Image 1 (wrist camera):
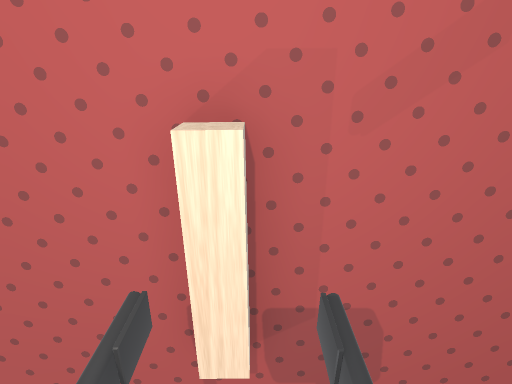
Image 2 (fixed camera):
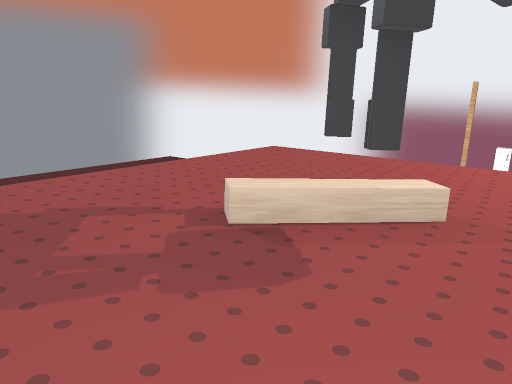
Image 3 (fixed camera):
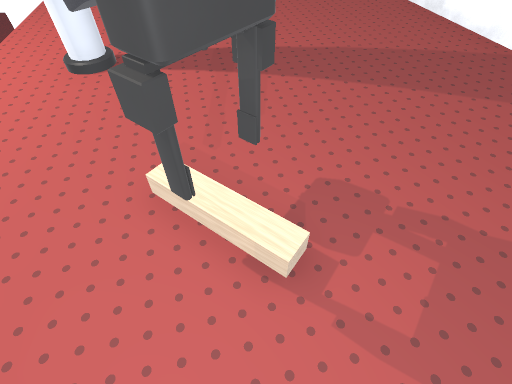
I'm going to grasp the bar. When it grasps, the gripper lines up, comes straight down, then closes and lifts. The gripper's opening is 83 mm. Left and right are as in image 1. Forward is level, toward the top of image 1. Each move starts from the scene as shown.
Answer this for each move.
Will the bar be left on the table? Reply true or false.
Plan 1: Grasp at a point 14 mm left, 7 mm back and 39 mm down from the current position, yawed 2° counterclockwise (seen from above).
false
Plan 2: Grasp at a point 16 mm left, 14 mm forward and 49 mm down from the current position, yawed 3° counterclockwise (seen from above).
false
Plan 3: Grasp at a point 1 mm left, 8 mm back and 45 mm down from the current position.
false
